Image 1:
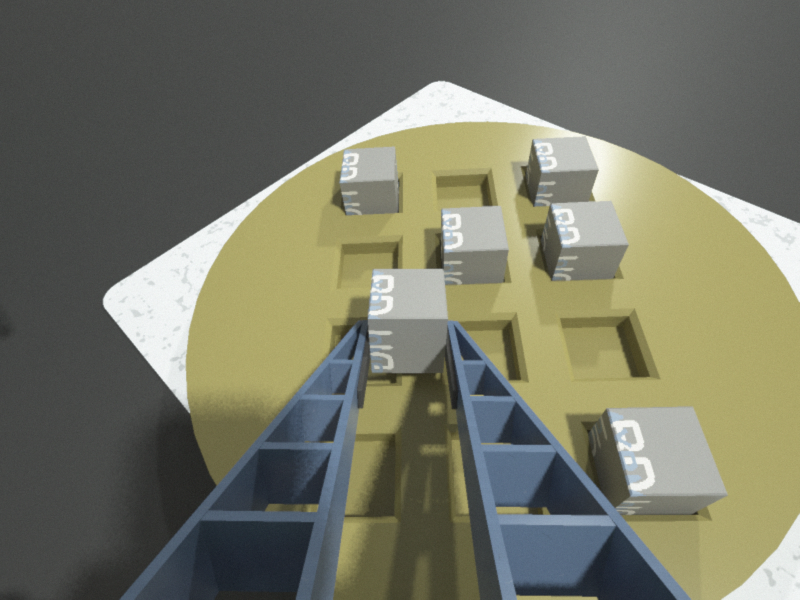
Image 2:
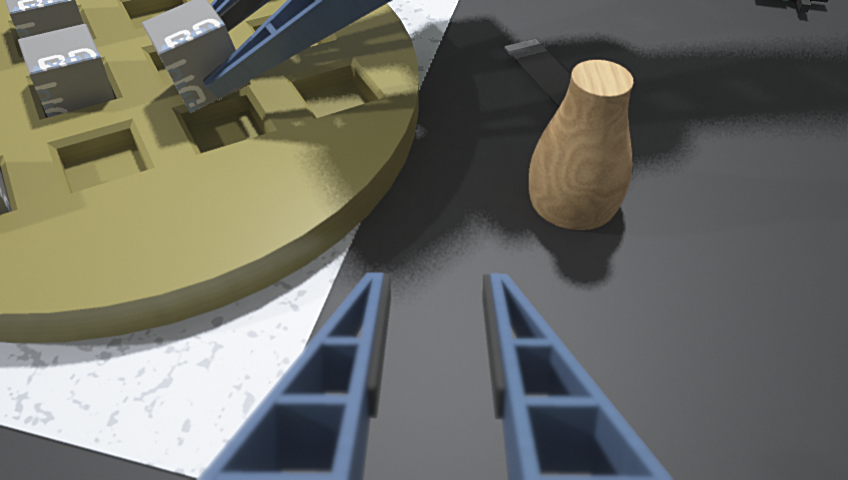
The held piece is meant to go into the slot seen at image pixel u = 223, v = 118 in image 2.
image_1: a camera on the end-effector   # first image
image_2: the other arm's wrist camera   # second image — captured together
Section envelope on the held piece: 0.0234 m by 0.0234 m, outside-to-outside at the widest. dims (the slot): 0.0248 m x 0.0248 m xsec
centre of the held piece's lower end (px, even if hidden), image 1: (407, 347)
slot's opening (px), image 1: (362, 350)
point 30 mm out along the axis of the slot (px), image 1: (348, 300)
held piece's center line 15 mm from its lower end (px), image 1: (407, 316)
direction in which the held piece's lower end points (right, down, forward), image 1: [0.01, 0.74, 0.67]
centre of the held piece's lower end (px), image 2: (211, 83)
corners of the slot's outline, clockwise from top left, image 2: (178, 109), (245, 90), (269, 128), (200, 149)
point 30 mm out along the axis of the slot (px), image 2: (207, 44)
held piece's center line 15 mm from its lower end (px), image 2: (194, 48)
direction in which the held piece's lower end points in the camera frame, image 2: [0.18, 0.63, 0.75]
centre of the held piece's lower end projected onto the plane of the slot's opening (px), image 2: (213, 92)
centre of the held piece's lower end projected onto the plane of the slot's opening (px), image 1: (408, 352)
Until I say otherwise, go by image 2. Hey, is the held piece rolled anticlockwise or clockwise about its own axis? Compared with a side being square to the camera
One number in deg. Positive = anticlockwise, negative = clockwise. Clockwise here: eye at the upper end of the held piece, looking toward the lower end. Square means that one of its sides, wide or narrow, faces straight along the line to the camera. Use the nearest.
3.0
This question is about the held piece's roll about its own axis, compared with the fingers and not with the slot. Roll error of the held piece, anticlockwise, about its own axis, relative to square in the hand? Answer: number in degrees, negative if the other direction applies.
0.0
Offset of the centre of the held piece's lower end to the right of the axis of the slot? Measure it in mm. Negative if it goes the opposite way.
-1.5
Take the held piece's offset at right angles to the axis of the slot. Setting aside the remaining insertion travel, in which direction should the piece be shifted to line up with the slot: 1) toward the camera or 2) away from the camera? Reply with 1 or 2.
1
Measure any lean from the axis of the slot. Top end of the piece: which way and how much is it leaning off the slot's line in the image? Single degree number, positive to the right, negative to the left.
-11.8°
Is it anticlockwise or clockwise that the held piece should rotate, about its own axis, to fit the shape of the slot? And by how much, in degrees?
0.0 degrees
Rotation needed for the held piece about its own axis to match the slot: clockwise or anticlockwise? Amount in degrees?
0.0 degrees
